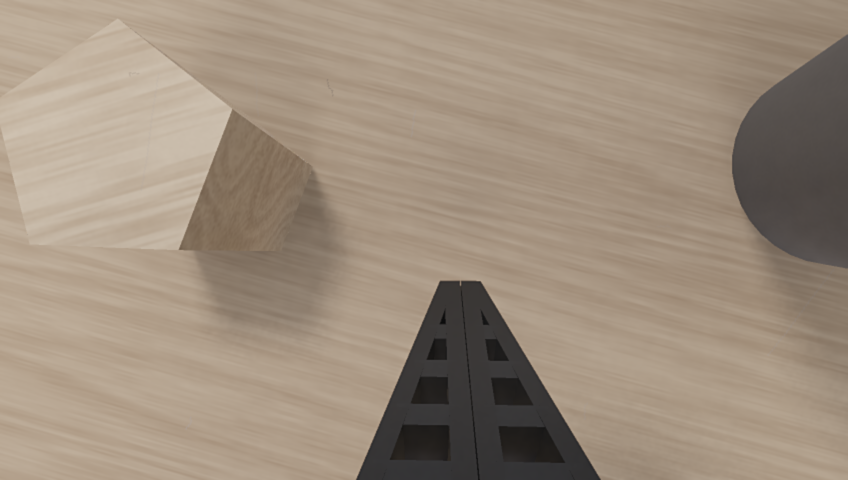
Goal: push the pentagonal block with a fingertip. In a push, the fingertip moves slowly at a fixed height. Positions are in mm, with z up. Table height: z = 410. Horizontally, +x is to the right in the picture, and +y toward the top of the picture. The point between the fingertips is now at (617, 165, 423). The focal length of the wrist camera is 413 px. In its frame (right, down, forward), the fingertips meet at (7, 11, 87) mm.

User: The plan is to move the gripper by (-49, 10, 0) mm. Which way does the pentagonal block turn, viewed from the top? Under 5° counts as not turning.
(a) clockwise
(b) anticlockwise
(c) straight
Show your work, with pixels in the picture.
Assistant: The push goes from (459, 292) to (228, 244).
In the picture, it goes mostly left.
The center of mass is at (191, 171). Projected to the push's height, it's at (212, 178).
The push's line passes below the center of mass.
Pushing left, below the center of mass, turns it clockwise.
Answer: a

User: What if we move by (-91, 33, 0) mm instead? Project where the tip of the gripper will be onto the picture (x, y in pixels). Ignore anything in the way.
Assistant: (38, 138)
